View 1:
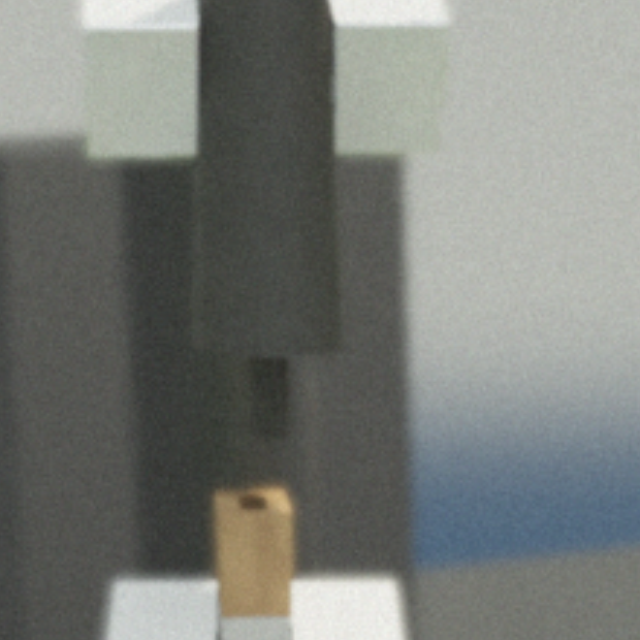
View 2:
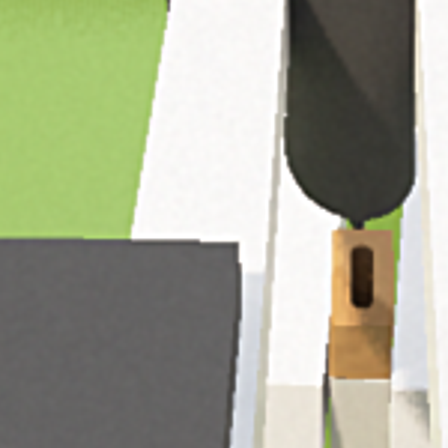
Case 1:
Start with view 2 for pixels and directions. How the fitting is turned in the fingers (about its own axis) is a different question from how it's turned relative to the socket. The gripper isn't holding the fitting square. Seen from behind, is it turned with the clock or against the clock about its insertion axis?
It's turned against the clock.

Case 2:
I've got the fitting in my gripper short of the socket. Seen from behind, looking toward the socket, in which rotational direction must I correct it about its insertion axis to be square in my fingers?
Clockwise

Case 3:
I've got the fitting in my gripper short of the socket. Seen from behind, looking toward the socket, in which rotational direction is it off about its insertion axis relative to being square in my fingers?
Counter-clockwise

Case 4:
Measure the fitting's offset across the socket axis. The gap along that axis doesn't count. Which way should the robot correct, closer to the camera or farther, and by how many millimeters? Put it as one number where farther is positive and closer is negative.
-2.8 mm

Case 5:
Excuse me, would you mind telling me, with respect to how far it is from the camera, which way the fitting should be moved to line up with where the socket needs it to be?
Nearer the camera

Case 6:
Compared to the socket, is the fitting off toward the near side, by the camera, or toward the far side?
Toward the far side, 2.8 mm.

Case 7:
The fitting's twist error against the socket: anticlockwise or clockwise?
The twist error is anticlockwise.

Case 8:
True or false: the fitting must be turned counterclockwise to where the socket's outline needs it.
False

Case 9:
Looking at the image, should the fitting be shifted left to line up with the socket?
No

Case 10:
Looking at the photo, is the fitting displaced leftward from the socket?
Yes
